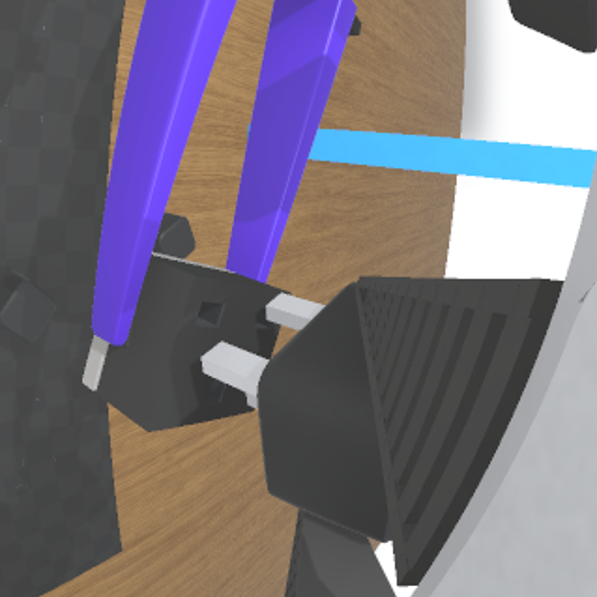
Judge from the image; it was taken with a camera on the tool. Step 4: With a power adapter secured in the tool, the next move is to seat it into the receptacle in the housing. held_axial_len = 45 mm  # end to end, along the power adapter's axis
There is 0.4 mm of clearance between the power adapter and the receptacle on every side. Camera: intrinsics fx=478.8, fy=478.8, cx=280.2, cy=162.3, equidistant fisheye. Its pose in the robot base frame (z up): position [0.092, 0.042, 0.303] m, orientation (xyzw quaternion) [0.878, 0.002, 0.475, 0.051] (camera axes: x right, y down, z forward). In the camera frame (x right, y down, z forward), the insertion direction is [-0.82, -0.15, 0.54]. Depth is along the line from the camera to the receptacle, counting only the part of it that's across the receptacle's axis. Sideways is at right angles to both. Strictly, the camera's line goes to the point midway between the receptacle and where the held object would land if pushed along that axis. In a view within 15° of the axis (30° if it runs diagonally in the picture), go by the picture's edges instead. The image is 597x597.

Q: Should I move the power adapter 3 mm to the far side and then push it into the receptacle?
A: Not yet. That move goes the wrong way. Tilt the power adapter's tail end 2° toward the bottom of the picture, pivoting on its leading end. Turn it 32° clockwise, as seen from its tail end. Move the power adapter 3 mm to the near side. Then slide it straight in.
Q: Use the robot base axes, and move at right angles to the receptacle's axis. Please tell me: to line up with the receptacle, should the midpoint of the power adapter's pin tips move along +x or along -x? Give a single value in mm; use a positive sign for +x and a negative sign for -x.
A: -2
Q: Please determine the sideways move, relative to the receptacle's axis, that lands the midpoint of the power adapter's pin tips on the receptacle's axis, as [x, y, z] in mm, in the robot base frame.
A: [-2.4, 1.3, 0.1]
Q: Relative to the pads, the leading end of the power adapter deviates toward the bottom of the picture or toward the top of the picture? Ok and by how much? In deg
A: 6° down
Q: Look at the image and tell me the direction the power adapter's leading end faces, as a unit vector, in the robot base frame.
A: [-0.01, 0.02, -1.00]
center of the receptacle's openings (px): [228, 356]
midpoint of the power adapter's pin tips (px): [247, 363]
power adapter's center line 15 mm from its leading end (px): [305, 385]
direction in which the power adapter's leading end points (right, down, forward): [-0.84, -0.12, 0.53]
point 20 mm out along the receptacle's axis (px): [305, 390]
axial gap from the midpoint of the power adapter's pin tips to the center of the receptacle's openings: 4 mm
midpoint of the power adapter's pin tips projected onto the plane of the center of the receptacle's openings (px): [234, 357]
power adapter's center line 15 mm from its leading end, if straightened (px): [304, 388]
